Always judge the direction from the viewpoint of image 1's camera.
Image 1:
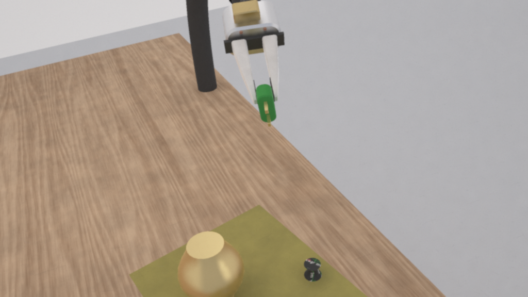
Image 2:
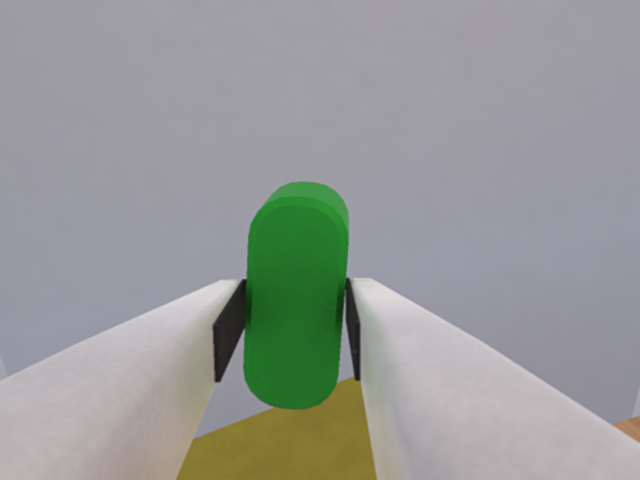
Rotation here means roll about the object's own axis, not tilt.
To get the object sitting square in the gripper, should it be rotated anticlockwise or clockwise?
Clockwise

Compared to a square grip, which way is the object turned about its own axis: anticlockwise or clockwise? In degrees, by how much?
4° anticlockwise
